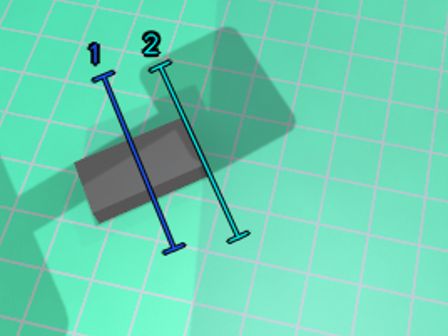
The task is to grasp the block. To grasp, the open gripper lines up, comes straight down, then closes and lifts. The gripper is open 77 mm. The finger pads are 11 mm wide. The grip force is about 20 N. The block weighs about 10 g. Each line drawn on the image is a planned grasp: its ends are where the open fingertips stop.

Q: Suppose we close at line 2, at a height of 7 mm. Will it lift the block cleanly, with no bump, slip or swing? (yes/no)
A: yes
